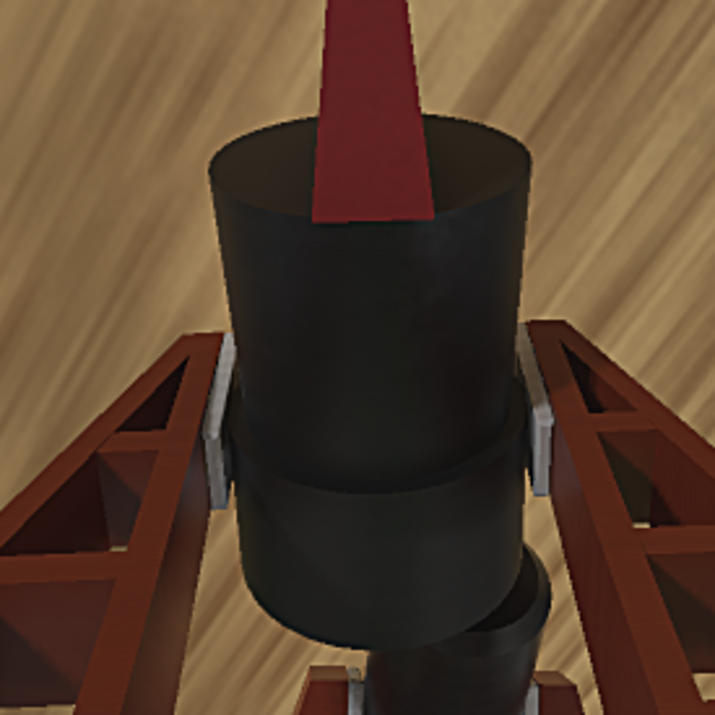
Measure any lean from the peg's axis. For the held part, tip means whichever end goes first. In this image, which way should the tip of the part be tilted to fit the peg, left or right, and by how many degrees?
Left, 8 degrees
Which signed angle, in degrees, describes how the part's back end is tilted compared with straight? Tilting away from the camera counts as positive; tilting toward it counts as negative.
+7°
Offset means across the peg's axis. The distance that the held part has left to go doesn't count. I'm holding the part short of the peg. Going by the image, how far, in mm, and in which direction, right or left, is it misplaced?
11 mm, left
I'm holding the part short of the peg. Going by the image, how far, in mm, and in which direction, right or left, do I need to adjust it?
11 mm, right
